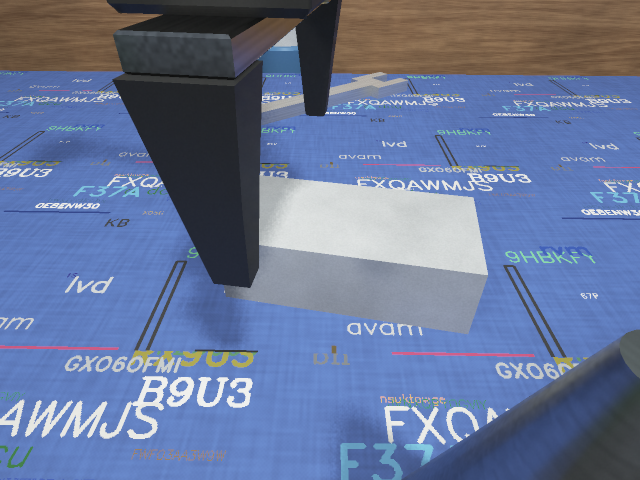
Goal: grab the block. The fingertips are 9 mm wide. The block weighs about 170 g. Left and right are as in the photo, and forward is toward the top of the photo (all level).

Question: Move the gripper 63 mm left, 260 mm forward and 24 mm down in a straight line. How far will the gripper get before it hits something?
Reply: All the way
